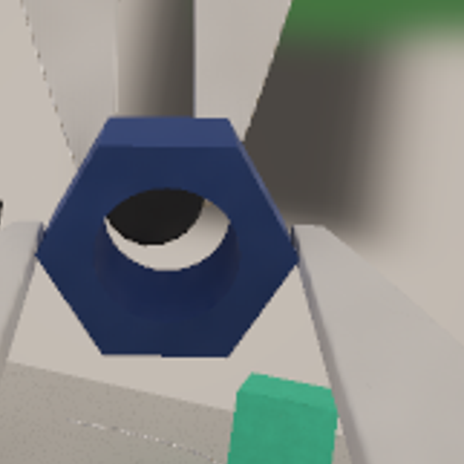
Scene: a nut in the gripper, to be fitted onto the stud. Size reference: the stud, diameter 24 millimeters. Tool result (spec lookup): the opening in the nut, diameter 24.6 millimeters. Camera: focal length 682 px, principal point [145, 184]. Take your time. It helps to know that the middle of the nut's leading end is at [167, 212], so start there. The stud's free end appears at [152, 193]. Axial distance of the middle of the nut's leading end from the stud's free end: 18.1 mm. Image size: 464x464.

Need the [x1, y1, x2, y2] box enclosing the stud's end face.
[104, 145, 201, 242]

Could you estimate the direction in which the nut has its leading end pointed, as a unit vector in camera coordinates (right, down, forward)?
[0.04, -0.33, 0.94]

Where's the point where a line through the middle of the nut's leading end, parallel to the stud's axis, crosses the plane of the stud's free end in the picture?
[165, 208]

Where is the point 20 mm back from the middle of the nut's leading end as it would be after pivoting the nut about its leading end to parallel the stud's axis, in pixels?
[169, 219]

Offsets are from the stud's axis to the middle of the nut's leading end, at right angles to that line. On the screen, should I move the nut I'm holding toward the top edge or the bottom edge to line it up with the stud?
top

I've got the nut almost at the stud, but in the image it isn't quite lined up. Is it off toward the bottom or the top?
bottom

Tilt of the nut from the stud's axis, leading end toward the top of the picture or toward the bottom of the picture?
Up

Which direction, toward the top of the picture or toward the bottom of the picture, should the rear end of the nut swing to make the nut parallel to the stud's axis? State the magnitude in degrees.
Up, 18.4°

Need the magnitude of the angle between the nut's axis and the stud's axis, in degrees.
18.5°
